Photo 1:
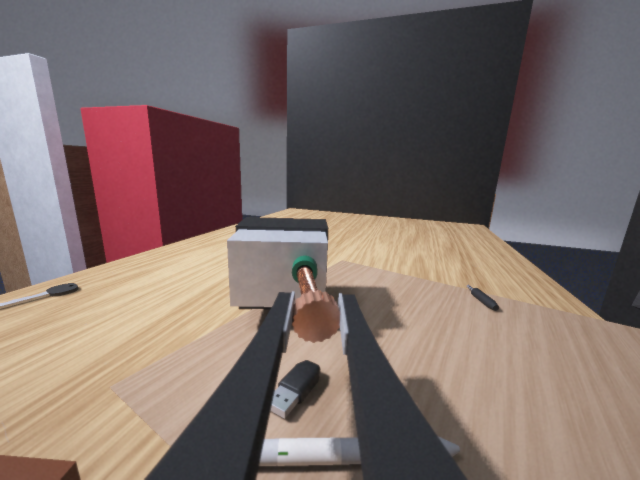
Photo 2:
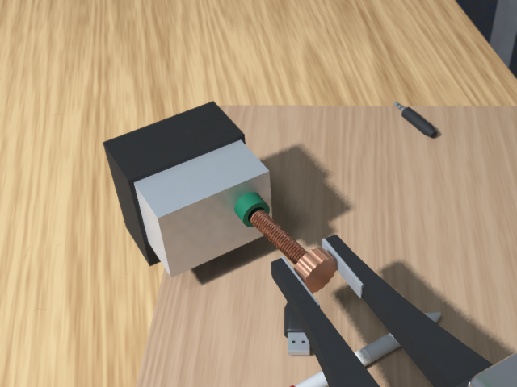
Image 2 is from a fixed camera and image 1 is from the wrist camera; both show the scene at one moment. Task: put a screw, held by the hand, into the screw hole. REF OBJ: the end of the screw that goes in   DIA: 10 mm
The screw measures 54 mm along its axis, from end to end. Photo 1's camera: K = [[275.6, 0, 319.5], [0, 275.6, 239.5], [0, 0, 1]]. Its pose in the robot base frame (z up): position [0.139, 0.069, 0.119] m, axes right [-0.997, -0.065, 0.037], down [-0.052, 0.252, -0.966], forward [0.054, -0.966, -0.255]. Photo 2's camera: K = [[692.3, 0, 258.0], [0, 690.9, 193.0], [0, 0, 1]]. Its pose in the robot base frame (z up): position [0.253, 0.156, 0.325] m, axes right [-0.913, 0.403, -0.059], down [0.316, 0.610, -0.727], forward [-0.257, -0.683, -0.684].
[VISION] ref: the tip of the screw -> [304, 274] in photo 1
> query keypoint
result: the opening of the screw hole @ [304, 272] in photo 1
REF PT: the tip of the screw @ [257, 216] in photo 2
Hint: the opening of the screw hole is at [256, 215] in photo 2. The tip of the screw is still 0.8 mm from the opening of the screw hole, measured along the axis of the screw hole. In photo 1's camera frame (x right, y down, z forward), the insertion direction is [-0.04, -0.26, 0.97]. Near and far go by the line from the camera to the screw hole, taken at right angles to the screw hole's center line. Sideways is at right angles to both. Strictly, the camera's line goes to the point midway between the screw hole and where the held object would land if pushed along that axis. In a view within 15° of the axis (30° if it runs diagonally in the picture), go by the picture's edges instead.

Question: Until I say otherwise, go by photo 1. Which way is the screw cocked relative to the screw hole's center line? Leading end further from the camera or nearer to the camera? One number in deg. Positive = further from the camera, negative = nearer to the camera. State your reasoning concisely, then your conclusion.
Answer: Leading end at [304, 274]
50 mm back along its center line: [316, 317]
If it were straight, that would be at [302, 312]
The difference has a component of 4.9 px further from the camera
At about 1.84 px/mm, that's 4.9 / 1.84 = 2.7 mm
Its tail end leans asin(2.7 / 50) = 3° that way, so its leading end points nearer to the camera
Final answer: -3
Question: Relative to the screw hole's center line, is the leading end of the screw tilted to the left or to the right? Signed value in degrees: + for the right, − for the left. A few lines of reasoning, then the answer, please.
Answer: Leading end at [304, 274]
50 mm back along its center line: [316, 317]
If it were straight, that would be at [302, 312]
The difference has a component of 13.7 px to the right
At about 2.05 px/mm, that's 13.7 / 2.05 = 6.7 mm
Its tail end leans asin(6.7 / 50) = 8° that way, so its leading end points to the left
Final answer: -8
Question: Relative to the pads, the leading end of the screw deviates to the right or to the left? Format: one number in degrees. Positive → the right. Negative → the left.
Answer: -10
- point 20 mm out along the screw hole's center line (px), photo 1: [304, 285]
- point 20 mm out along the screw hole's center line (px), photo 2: [274, 237]
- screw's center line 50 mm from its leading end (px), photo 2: [315, 272]
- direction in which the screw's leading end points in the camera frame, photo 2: [-0.61, -0.56, 0.56]
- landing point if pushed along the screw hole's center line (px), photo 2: [256, 215]
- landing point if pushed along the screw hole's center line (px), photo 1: [304, 273]
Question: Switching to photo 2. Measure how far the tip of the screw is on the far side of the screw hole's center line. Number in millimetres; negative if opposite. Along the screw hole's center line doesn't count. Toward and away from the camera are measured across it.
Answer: +0.6
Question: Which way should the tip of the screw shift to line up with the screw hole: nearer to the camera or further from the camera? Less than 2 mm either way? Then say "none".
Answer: none
